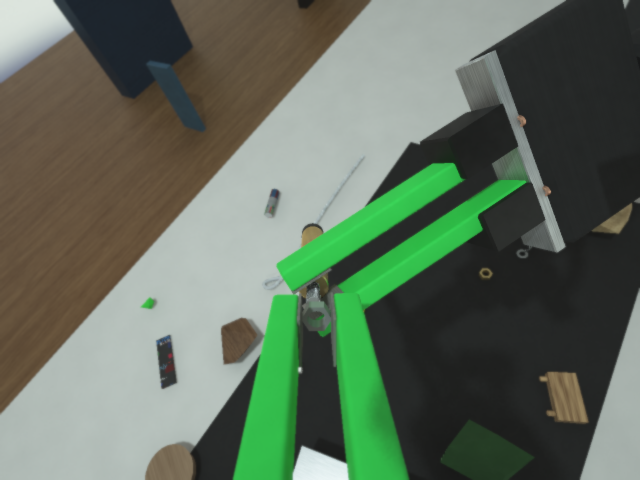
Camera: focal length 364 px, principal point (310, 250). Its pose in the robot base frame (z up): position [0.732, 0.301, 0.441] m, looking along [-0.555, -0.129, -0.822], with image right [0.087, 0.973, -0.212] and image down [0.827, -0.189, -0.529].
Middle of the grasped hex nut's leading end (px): (316, 312)
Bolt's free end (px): (313, 303)
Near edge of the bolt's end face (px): (313, 297)
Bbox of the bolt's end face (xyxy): [306, 297, 320, 309]
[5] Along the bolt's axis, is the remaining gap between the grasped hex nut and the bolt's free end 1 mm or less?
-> No
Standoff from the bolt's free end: 11 mm
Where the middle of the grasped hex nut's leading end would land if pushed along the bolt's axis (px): (316, 298)
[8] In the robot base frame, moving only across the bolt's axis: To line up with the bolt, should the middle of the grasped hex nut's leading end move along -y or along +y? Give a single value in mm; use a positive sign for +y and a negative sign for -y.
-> -2
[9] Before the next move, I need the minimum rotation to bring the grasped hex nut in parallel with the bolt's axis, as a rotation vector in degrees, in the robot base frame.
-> [0, 0, 0]
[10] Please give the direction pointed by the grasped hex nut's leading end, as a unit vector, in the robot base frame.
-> [-0.80, -0.04, -0.60]
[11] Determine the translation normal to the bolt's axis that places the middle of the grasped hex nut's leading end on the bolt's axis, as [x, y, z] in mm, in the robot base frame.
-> [1.1, -1.6, -1.3]
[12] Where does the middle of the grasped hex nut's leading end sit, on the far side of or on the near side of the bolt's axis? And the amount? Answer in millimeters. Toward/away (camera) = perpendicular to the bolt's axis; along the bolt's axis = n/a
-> Near side, 2 mm
